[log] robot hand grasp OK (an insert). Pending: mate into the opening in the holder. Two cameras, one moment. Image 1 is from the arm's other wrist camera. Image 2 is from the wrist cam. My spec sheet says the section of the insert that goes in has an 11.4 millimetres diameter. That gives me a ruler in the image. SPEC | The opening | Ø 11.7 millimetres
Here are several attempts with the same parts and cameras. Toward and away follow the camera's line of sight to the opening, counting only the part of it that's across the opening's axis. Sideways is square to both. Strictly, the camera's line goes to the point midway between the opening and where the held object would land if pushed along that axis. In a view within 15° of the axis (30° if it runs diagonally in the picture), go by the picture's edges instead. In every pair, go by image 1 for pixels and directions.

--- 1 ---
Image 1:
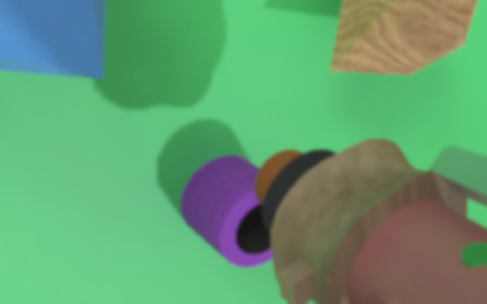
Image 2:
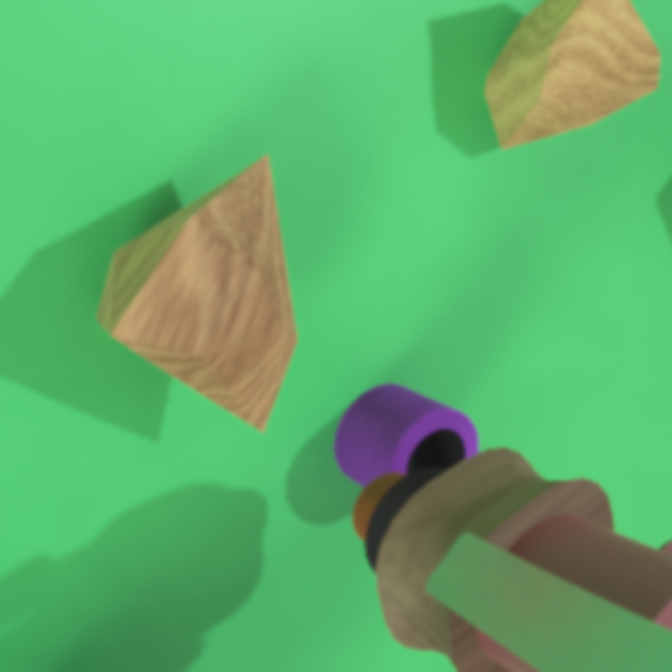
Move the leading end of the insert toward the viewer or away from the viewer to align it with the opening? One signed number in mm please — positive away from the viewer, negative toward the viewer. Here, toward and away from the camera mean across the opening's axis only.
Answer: 10.2

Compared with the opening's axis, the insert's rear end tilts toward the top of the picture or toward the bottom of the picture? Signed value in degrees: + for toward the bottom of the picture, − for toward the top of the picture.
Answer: 1

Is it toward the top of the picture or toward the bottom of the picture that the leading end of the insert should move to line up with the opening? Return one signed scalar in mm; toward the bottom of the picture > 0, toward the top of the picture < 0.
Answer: 9.2

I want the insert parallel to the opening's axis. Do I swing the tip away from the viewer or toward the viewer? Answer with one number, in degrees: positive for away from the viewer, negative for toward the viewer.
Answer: 2
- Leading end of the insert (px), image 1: (280, 177)
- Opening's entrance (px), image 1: (262, 227)

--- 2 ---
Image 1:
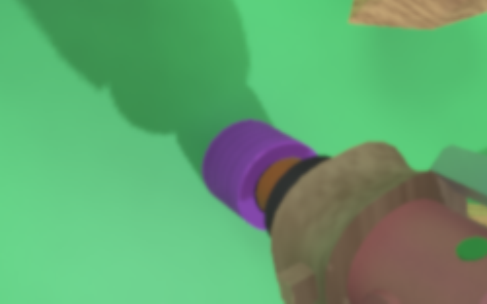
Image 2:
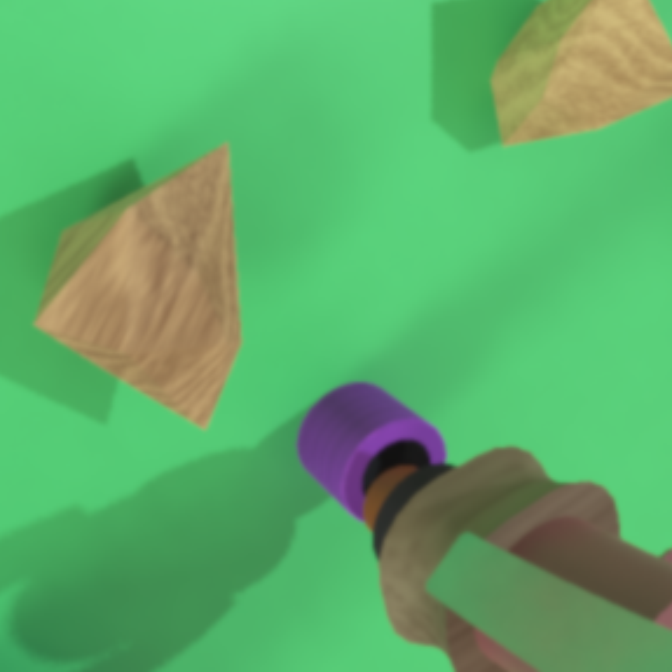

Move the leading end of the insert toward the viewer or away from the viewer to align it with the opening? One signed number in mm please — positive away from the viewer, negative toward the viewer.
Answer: 3.1

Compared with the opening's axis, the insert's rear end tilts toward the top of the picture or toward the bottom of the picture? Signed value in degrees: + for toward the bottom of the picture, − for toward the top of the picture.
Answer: 0

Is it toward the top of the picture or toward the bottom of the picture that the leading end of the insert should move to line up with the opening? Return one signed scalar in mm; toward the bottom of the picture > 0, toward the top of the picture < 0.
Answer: 0.3

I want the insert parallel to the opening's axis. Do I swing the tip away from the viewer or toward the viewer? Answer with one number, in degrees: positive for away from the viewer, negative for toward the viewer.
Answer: 6
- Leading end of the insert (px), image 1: (283, 185)
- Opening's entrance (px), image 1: (283, 187)
